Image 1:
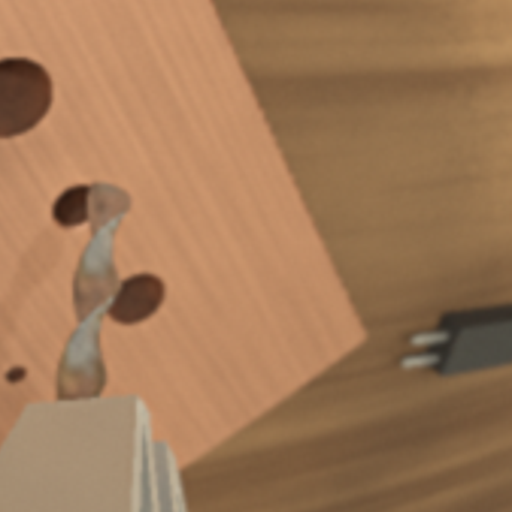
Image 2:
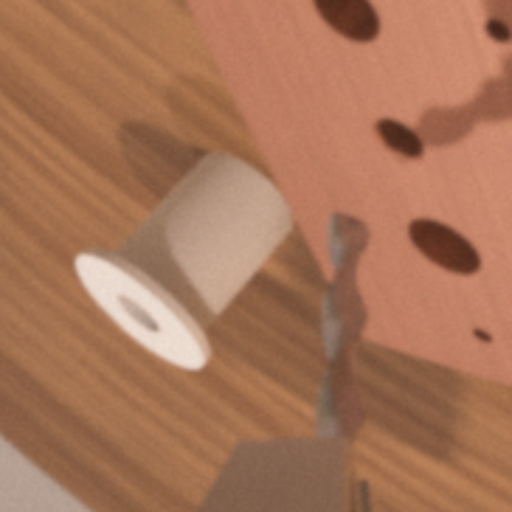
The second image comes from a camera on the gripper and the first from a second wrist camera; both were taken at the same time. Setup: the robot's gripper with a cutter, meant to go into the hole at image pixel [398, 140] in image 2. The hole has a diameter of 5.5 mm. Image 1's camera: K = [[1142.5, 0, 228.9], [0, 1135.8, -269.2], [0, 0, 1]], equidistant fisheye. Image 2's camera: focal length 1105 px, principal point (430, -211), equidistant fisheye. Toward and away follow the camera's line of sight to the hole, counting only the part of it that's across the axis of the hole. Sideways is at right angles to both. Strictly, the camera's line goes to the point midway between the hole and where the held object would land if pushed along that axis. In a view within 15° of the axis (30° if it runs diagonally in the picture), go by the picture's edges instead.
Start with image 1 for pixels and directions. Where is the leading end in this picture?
(111, 191)

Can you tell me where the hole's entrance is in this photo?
(77, 207)

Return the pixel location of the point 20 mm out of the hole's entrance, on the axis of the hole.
(159, 311)

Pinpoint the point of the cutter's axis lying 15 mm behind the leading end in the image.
(93, 303)

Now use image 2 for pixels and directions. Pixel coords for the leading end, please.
(349, 222)

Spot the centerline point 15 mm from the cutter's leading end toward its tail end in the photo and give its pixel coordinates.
(344, 335)

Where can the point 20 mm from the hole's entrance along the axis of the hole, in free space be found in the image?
(284, 280)

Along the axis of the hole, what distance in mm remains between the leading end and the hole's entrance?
7.6 mm

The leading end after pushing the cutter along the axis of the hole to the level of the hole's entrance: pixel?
(389, 172)

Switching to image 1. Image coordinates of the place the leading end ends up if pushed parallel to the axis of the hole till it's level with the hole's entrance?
(82, 155)

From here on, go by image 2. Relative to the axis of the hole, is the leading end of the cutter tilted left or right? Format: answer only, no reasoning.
Left

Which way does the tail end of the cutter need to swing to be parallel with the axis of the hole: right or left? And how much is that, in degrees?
24 degrees left

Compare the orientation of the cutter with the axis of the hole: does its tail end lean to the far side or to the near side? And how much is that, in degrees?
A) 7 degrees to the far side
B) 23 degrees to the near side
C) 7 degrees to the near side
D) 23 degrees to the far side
B

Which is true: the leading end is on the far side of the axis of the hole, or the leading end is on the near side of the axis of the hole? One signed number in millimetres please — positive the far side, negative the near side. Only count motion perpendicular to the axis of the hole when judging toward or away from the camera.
6.5

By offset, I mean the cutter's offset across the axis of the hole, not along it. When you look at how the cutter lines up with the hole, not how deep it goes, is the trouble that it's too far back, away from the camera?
Yes
